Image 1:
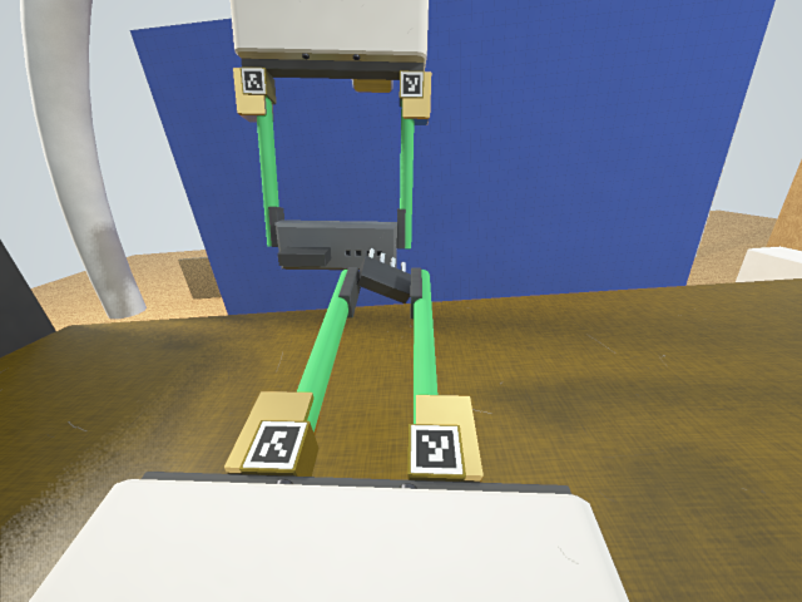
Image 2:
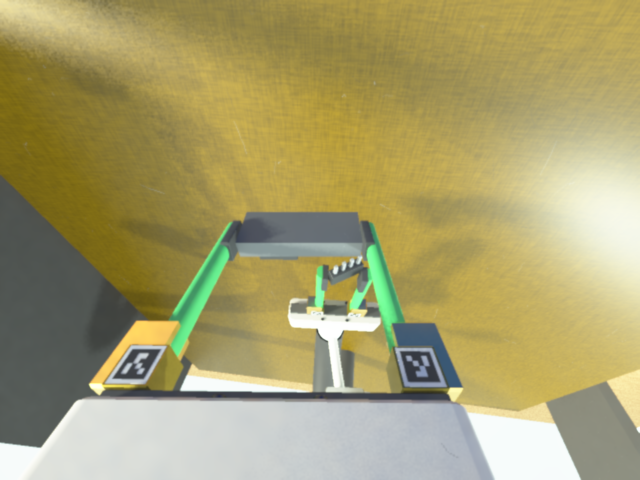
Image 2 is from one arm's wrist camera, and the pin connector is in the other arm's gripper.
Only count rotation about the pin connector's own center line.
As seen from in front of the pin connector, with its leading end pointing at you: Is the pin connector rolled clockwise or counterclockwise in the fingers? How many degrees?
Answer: 27.5° counterclockwise
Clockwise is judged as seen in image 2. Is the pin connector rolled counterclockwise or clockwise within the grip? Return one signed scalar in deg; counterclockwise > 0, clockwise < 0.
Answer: 27.5
